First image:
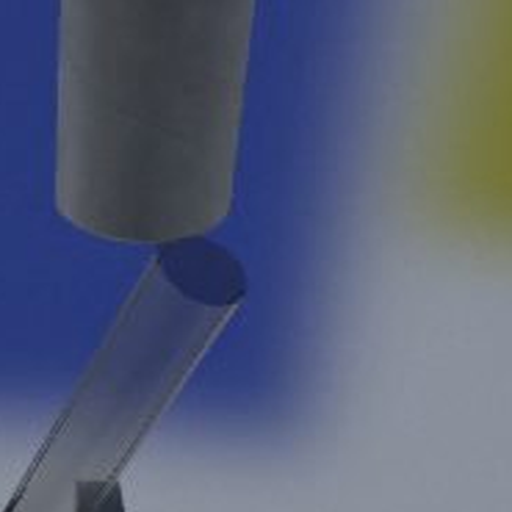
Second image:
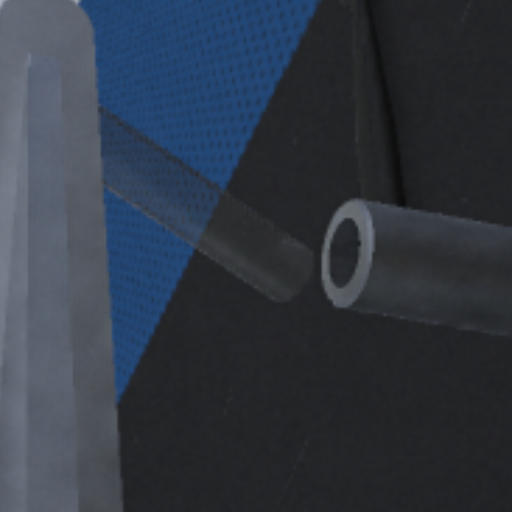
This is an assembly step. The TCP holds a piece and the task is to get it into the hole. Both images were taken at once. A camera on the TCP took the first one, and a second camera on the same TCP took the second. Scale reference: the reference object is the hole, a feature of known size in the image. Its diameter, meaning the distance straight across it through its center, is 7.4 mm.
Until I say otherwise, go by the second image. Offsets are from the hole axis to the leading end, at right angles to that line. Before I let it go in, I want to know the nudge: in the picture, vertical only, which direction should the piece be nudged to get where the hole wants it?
Up

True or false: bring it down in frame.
False

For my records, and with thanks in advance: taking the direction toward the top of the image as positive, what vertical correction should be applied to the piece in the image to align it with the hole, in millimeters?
+3.2 mm

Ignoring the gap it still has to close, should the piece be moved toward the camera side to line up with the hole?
Yes

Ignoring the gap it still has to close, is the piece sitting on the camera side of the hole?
No

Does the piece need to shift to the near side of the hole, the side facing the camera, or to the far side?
near

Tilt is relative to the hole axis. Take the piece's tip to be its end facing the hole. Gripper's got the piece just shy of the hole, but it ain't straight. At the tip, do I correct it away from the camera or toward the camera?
Toward

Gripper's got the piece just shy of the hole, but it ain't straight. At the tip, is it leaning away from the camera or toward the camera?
Away

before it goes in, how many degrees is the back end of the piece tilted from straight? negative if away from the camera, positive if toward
+10°

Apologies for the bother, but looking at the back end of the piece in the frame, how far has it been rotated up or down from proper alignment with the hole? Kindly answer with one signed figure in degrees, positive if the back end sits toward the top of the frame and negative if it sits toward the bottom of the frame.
+22°
